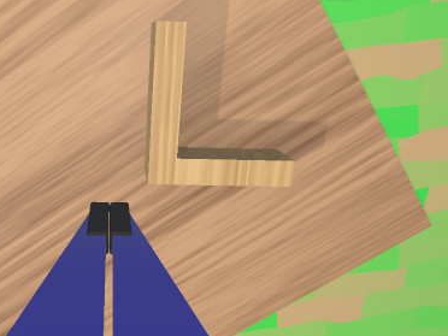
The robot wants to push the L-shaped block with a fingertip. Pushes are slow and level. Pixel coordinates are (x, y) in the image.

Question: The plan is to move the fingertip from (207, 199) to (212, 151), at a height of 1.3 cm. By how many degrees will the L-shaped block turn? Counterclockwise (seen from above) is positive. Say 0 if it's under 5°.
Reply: 7
